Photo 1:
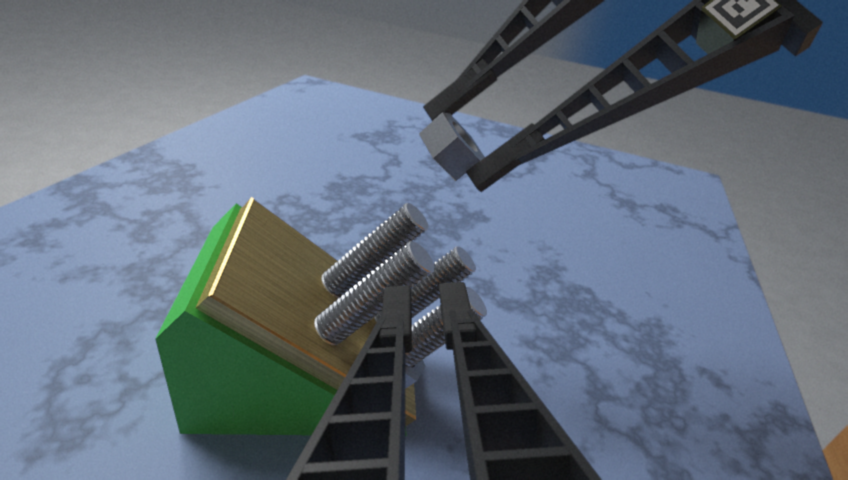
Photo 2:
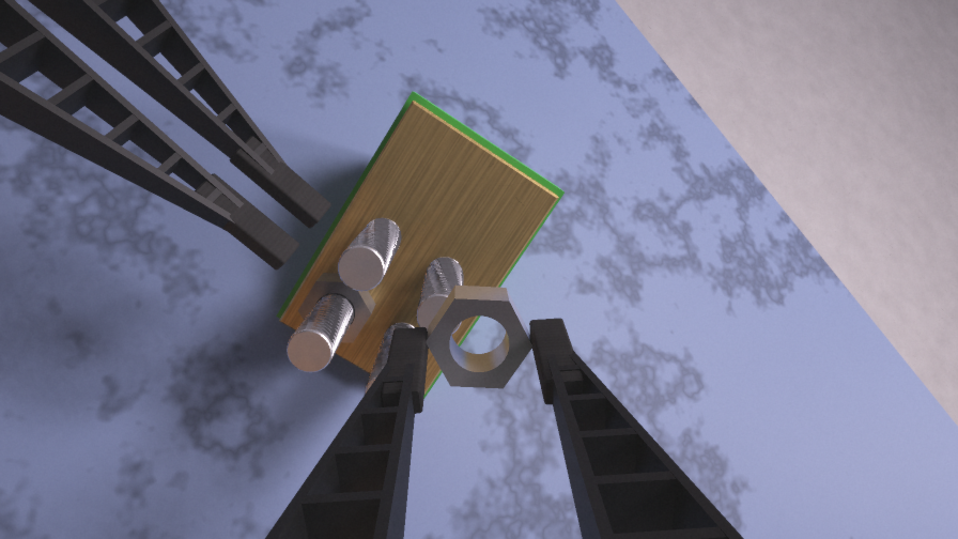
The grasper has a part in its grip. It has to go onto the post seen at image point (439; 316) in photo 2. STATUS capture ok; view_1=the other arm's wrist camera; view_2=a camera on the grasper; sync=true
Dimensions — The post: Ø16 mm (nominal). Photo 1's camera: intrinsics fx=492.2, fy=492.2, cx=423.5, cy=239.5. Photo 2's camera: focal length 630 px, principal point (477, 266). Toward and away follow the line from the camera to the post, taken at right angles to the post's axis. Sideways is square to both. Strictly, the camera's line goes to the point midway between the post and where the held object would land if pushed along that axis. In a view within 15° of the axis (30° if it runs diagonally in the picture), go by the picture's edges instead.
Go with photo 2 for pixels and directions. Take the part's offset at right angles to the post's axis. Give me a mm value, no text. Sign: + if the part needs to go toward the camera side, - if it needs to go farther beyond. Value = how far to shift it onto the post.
-5.2
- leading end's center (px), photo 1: (441, 157)
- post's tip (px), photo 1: (417, 215)
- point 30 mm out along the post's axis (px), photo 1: (468, 173)
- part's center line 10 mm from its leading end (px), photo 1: (458, 142)
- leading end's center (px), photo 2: (478, 327)
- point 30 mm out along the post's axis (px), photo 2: (435, 349)
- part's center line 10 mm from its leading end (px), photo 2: (479, 339)
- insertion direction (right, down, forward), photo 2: [-0.02, -0.24, 0.97]
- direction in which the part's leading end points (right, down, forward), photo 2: [-0.02, -0.24, 0.97]
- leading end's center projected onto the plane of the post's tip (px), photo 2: (476, 302)
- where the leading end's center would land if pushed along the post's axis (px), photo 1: (400, 192)
